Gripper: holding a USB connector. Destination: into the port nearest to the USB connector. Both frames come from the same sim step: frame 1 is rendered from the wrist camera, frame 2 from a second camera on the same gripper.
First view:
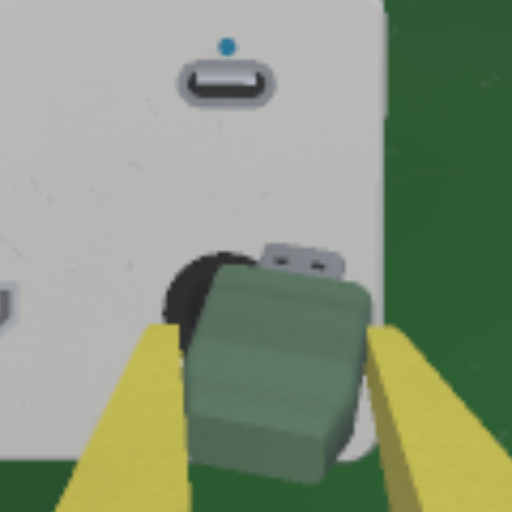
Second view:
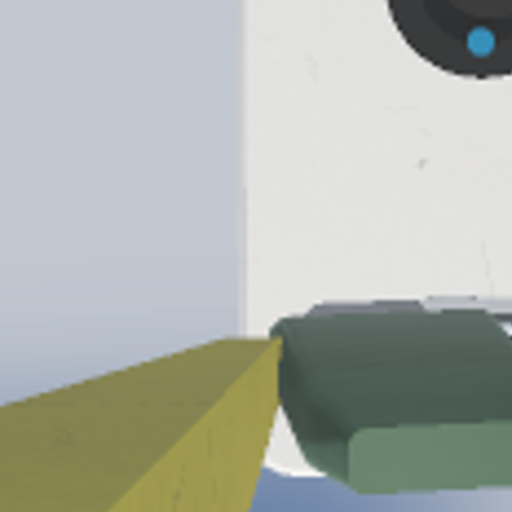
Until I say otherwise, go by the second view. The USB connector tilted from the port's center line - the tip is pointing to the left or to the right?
left
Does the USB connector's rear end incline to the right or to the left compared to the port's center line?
right
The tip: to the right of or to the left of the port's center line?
left
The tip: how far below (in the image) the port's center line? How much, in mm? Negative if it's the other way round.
-6.7
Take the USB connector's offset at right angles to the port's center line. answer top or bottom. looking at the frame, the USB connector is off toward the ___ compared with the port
top
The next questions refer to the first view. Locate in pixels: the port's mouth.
(226, 84)
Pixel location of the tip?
(304, 258)
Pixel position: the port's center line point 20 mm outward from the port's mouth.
(238, 179)
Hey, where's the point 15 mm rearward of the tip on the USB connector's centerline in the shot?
(280, 348)
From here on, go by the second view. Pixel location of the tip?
(365, 318)
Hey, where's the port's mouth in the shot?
(476, 332)
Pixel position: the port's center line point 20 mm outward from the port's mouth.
(461, 406)
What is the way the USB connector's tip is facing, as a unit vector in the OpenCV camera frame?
[-0.22, -0.25, 0.94]
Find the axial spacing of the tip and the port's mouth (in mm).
22.4
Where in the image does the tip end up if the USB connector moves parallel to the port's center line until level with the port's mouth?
(392, 244)
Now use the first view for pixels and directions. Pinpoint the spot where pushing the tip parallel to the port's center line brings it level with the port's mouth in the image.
(282, 142)
